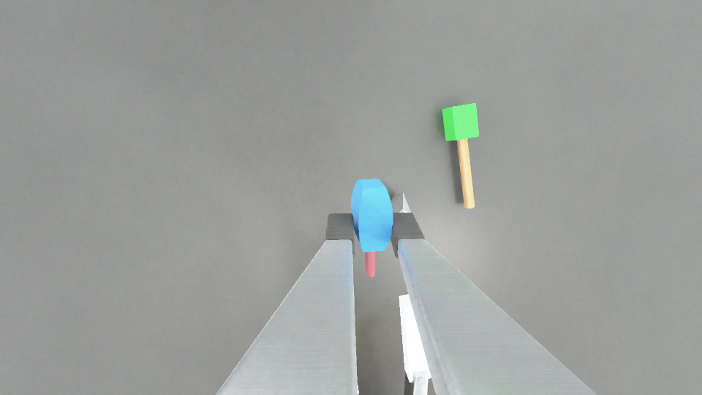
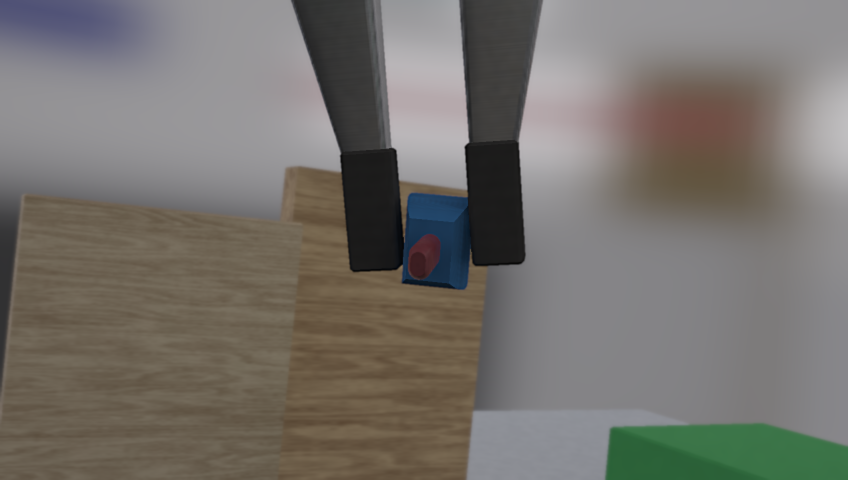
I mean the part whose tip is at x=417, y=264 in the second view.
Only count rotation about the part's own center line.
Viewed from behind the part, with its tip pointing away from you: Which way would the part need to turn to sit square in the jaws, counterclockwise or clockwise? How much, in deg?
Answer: Clockwise, 8.6°
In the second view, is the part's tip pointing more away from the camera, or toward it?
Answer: Toward
